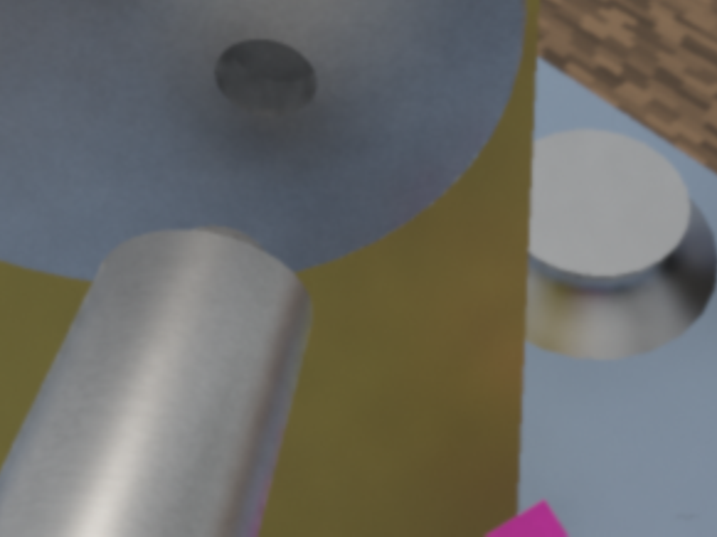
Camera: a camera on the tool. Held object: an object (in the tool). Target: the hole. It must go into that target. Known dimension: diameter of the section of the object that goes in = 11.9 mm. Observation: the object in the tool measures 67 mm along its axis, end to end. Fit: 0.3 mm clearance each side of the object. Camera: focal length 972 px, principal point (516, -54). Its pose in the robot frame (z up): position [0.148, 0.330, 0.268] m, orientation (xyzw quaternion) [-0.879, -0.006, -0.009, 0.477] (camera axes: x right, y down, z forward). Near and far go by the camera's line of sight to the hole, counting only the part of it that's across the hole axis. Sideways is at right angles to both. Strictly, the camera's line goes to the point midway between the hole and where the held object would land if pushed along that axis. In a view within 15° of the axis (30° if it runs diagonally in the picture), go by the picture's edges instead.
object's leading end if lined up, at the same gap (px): (245, 142)

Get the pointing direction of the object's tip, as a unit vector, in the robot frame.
[0.05, 1.00, 0.01]

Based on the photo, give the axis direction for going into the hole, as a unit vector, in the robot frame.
[0.00, 1.00, 0.00]

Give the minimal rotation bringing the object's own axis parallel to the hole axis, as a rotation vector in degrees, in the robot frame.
[-1, 0, 3]
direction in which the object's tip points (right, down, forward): [0.05, -0.56, 0.83]
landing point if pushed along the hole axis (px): (243, 189)

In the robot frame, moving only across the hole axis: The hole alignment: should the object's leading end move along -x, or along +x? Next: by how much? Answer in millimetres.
+x, 5.4 mm
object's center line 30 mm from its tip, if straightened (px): (146, 499)
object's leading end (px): (223, 256)

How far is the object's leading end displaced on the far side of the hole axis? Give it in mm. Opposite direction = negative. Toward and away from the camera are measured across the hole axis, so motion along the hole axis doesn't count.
+20.4

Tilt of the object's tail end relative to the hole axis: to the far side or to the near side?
far side

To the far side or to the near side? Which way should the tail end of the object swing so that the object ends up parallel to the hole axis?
near side
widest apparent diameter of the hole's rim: 103 px
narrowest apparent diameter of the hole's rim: 75 px

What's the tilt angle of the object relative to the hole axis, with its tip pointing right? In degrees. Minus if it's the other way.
+2

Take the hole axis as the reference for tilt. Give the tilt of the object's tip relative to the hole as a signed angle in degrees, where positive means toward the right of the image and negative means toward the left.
+2°
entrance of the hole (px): (266, 78)
